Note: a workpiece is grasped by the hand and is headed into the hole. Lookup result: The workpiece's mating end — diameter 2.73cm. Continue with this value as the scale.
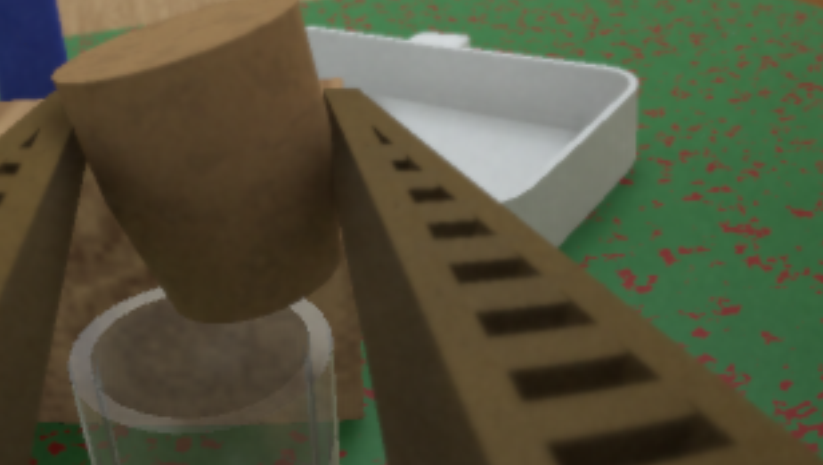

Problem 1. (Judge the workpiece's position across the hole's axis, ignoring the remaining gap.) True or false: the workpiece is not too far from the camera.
True
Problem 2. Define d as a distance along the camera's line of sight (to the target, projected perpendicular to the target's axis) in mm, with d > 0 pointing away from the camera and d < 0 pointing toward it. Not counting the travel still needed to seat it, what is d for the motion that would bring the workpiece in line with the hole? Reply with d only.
1.1
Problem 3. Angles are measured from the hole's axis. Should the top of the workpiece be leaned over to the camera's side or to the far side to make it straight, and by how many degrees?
To the camera's side, 6 degrees.
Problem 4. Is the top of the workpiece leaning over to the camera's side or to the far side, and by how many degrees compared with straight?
To the far side, 6 degrees.
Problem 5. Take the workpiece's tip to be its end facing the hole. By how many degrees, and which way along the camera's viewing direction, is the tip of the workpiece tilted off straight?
6° toward the camera
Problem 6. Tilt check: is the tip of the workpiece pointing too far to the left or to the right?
right
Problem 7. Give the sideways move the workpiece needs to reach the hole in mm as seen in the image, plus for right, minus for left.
-8.1 mm
